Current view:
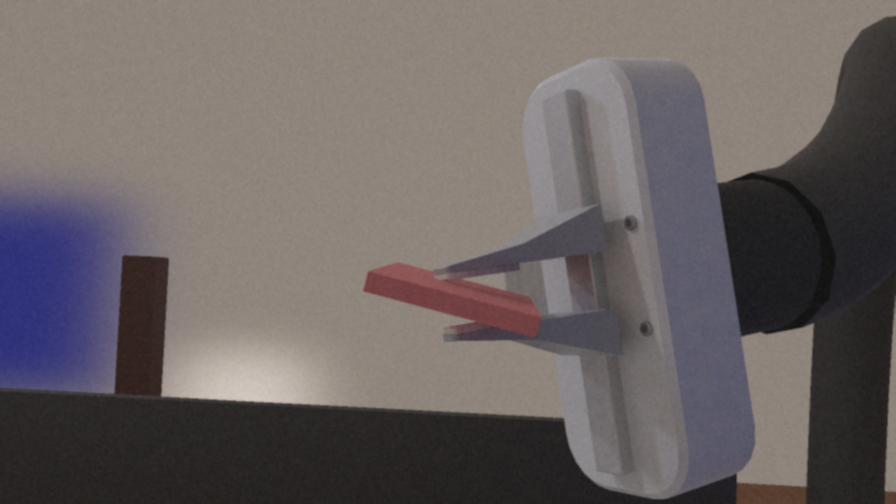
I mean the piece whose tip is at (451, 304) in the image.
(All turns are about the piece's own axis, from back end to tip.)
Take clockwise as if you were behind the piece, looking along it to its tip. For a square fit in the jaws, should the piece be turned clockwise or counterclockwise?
clockwise
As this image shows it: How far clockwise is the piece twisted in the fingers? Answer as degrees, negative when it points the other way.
+23
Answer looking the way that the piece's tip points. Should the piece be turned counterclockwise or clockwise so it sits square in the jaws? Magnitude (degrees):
23° clockwise
